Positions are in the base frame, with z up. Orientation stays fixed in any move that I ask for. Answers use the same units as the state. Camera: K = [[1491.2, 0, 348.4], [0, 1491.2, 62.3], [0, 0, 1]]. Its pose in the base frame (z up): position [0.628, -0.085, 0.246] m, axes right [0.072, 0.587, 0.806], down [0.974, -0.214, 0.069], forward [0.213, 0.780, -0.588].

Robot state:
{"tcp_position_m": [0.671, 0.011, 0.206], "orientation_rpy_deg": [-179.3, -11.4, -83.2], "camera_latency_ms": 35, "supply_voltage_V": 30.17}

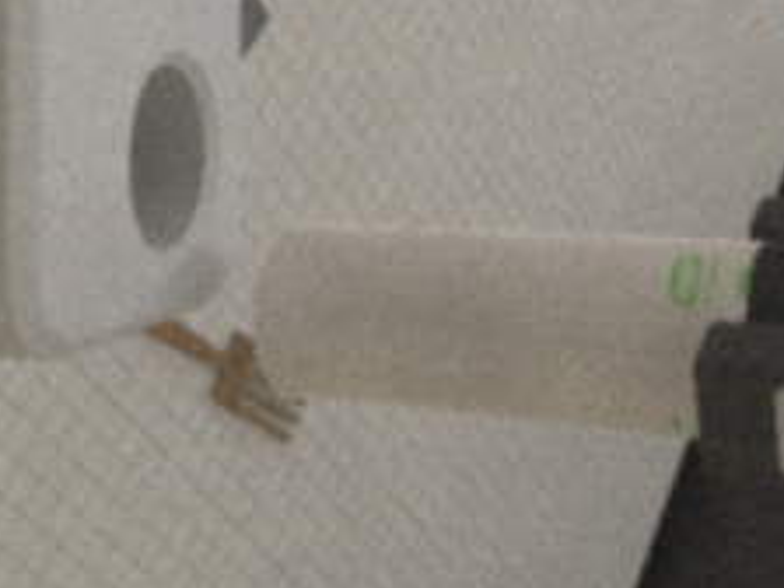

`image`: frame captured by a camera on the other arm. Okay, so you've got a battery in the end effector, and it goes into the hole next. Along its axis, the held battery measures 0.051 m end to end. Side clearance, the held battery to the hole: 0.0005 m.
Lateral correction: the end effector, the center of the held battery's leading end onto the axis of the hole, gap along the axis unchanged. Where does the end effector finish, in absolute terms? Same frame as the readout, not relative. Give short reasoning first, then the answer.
Now at [0.671, 0.011, 0.206]
Move by [-0.014, -0.003, 0.001]
x: 0.671 - 0.014 = 0.657
y: 0.011 - 0.003 = 0.008
z: 0.206 + 0.001 = 0.207
Final answer: [0.657, 0.008, 0.207]
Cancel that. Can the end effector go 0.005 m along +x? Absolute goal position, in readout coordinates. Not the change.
[0.676, 0.011, 0.206]
